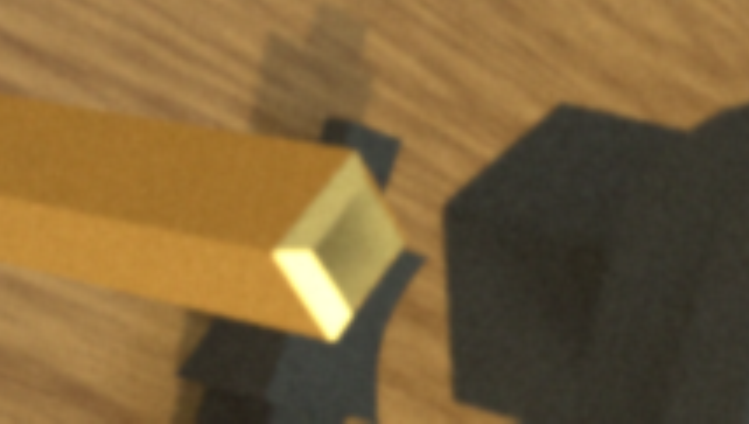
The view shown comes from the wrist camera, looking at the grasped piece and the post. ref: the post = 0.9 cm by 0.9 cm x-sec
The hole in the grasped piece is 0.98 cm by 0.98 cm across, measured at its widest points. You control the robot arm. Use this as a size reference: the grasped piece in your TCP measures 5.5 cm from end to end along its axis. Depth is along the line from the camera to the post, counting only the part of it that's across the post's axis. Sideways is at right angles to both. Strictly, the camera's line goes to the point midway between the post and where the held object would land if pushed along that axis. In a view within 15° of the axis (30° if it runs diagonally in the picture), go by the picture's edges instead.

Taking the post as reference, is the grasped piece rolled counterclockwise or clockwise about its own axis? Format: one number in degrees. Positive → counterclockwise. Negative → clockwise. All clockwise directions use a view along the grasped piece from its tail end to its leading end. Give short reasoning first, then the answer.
Across its leading end, its midline runs from (503, 145) to (512, 343)
Matched to the post, that would run from (481, 172) to (534, 315)
So it's rolled about 21° clockwise
Answer: -21

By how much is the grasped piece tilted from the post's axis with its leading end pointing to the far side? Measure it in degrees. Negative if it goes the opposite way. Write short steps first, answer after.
If it were straight, the grasped piece would be seen about 50° from end-on
It's seen about 61° from end-on
Its tail end leans 61 - 50 = 11° to the far side, so its leading end points to the near side
Answer: -11

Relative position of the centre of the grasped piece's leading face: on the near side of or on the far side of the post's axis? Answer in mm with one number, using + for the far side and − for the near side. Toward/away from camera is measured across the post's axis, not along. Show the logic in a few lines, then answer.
Leading end at (508, 246), post at (358, 247)
Gap along the axis ≈ 12.1 mm
Pushed straight on, it lands at (379, 222)
Its miss has a component of 14.8 px to the far side
Scale that way ≈ 10.02 px/mm
Offset = 14.8 / 10.02 = 1.5 mm
Answer: 1.5

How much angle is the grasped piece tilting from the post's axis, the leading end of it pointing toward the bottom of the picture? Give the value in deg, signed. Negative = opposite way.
-3
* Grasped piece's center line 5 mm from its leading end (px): (572, 262)
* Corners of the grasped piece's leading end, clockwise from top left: (437, 202), (563, 94), (570, 284), (448, 409)
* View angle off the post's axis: 46°
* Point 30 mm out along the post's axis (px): (704, 316)
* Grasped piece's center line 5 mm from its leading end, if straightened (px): (565, 256)
